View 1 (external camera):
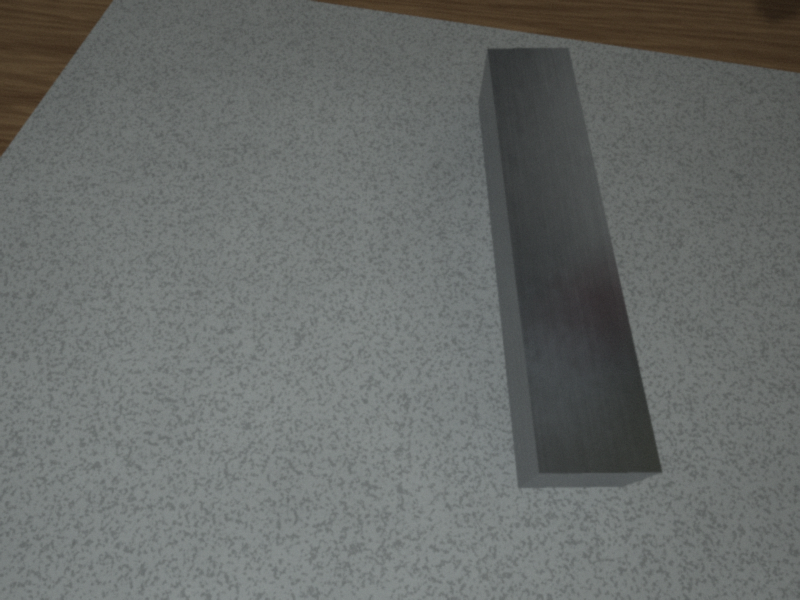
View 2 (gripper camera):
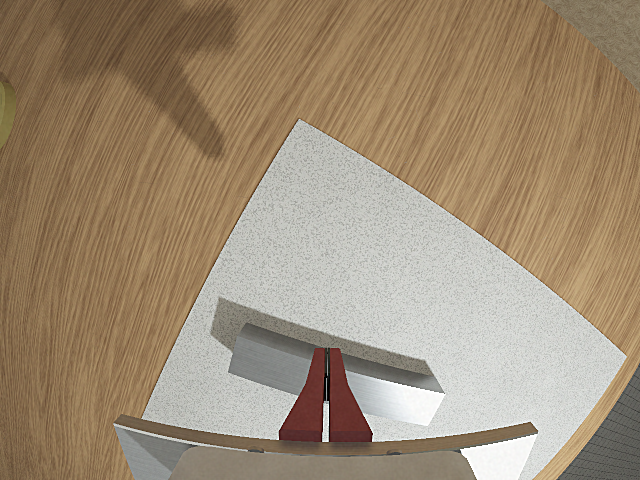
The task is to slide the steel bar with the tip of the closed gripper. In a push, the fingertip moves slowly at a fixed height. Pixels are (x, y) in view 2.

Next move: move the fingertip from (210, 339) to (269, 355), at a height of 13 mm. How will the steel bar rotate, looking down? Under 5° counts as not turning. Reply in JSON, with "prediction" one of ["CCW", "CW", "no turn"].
{"prediction": "no turn"}
